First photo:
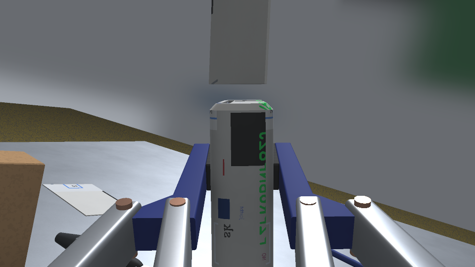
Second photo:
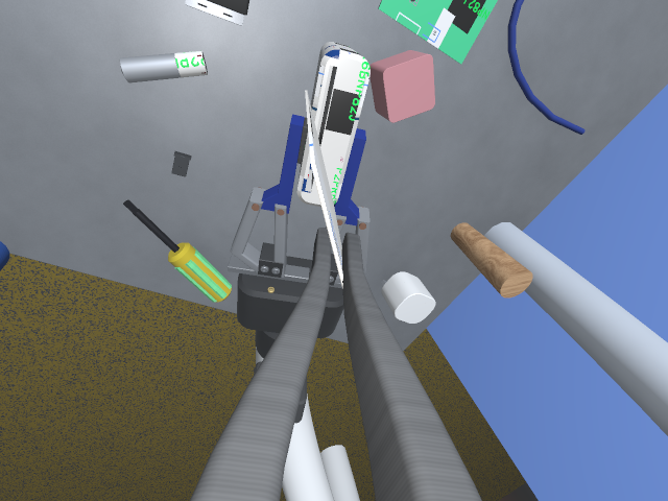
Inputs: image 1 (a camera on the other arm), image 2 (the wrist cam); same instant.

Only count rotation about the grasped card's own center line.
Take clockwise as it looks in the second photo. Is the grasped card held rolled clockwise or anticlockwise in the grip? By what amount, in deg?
Anticlockwise, 25°

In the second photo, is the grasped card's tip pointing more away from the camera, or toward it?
Away

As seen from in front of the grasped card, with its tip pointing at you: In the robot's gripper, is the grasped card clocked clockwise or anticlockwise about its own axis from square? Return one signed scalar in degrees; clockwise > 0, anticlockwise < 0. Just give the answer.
25

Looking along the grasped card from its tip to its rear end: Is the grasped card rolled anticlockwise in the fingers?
No
